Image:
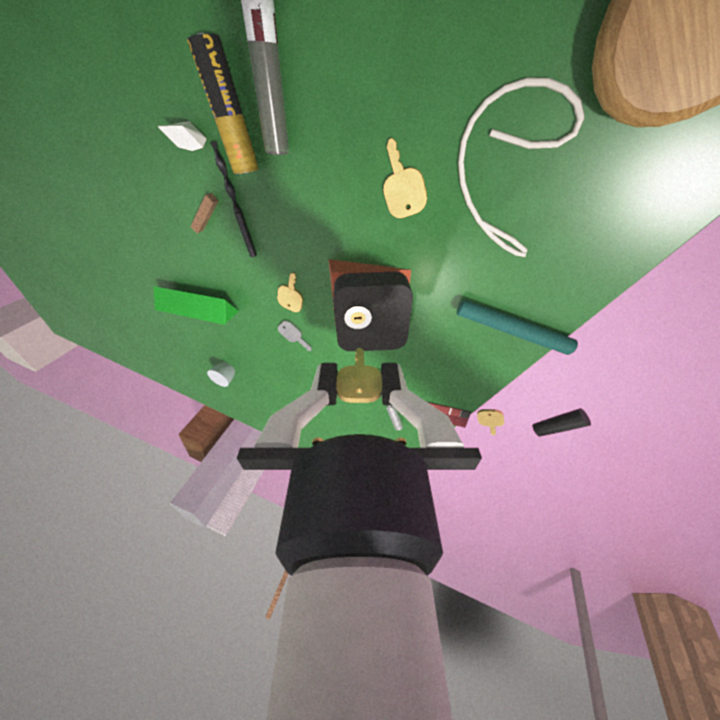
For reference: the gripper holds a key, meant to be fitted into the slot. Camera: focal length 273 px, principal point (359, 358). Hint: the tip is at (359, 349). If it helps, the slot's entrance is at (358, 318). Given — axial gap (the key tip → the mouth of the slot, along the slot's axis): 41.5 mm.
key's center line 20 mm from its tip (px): (359, 369)
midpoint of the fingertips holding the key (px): (359, 370)
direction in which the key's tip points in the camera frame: [0.00, -0.67, 0.74]
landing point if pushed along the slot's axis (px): (357, 314)

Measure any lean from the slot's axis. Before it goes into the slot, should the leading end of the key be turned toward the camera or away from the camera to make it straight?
toward

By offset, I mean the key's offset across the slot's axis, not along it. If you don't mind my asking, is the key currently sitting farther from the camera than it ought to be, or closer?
closer

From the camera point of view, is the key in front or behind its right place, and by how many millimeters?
In front, 4 mm

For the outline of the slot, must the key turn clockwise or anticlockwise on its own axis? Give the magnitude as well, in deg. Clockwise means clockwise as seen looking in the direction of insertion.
Unclear from this view: somewhere between 21 degrees clockwise and 15 degrees anticlockwise. I'd look again from closer, or from another side.

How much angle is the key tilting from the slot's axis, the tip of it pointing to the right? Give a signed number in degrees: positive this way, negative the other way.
2

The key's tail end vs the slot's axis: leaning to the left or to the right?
left
